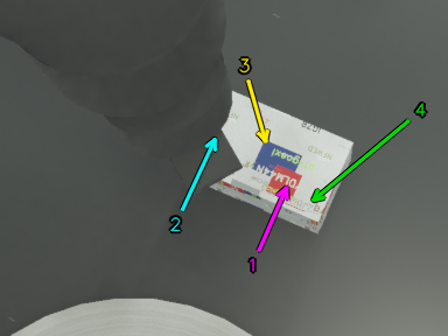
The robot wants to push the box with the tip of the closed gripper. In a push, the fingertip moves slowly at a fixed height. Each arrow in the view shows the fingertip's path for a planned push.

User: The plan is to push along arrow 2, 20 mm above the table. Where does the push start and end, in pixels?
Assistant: From [182, 209] to [214, 139]

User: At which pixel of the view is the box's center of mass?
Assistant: [269, 161]

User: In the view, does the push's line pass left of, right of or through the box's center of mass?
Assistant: Left of it

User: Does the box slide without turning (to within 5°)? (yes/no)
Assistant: no
